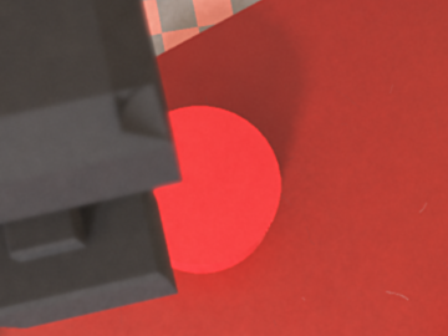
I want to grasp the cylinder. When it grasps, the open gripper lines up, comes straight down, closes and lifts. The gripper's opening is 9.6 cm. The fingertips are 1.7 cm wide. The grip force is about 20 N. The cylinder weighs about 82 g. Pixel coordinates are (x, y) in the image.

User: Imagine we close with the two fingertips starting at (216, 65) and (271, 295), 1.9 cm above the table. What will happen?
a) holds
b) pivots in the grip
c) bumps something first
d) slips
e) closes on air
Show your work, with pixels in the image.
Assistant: Way in: clear.
The fingers overlap it by 1.2 cm from their tips.
Width at the pads: 5.7 cm
Once gripped, the pads press on it about 20° from head-on.
Weight: about 82 g
Center of mass: (200, 193), 1.8 cm horizontally from the middle of where it's gripped
The pads can hold that.
Answer: a
